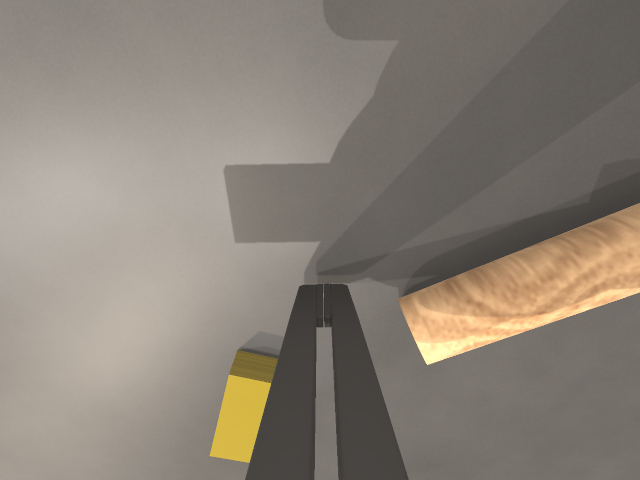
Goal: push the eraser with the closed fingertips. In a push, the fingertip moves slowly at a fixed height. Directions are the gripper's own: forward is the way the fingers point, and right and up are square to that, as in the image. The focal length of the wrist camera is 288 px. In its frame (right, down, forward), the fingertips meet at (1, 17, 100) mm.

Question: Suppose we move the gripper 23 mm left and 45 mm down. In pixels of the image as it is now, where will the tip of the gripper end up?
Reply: (269, 379)

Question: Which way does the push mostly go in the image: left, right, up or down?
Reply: down

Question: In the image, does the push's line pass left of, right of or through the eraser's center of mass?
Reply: Through it

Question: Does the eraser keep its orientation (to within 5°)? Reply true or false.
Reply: true
